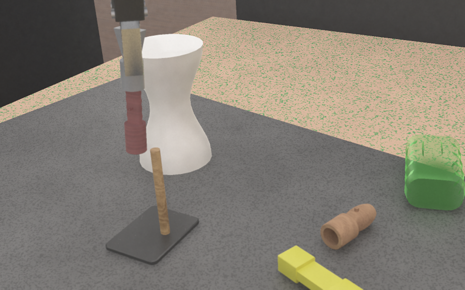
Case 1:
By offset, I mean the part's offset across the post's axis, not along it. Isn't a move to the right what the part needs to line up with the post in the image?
Yes
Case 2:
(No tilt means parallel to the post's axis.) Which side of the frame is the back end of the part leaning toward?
Right
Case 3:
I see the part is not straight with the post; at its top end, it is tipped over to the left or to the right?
It is tipped to the right.
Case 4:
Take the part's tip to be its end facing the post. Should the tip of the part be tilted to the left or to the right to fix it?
The tip should be tilted to the right.
